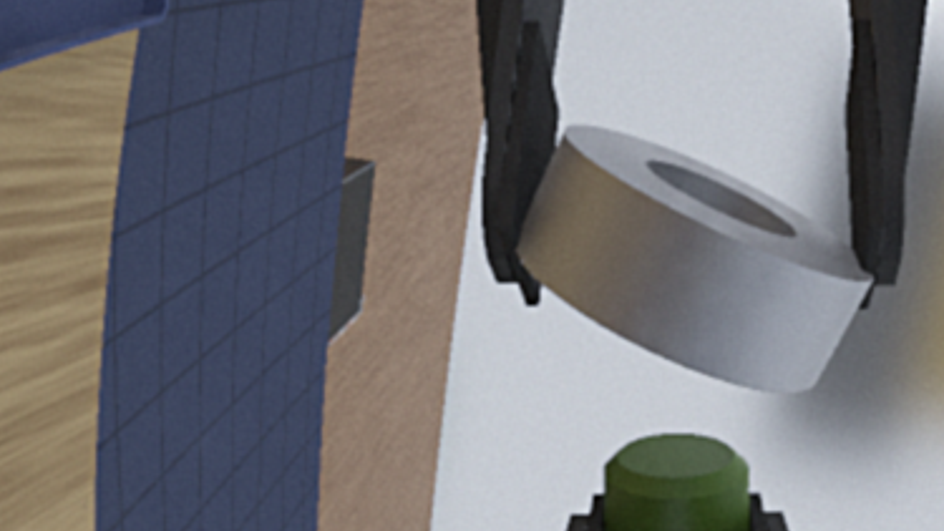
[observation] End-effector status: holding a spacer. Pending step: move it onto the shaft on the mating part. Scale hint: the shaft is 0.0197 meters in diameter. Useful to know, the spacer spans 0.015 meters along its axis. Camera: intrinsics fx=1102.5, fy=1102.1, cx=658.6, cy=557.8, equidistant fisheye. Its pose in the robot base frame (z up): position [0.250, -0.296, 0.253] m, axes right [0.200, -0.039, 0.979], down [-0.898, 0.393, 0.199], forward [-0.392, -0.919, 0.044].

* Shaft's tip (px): (675, 453)
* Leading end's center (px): (668, 305)
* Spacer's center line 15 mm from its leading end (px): (720, 199)
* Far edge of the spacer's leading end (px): (670, 263)
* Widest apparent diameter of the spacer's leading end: 331 px
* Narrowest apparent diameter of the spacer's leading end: 89 px
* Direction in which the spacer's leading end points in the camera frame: [-0.42, 0.78, 0.46]
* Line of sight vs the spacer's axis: 74 degrees
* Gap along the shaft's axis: 21 mm
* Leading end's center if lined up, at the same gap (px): (673, 302)
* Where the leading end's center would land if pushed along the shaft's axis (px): (671, 458)

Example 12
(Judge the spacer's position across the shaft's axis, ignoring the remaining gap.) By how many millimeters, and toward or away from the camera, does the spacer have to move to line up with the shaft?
2 mm away from the camera.

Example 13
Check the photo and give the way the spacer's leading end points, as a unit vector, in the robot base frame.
[-0.97, -0.10, -0.23]

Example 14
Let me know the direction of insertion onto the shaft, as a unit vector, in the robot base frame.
[-0.97, -0.08, 0.21]

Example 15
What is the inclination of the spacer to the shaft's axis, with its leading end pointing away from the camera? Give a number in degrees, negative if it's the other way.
3

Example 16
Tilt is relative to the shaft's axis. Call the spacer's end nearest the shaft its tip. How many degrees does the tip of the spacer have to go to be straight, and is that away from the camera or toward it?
3°, toward the camera

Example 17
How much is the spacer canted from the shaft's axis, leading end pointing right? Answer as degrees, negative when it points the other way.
-26

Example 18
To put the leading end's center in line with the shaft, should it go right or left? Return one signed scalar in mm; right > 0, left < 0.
1

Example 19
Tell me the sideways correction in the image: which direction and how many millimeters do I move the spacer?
Right, 1 mm

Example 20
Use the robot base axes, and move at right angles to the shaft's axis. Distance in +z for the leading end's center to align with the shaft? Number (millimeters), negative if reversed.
1
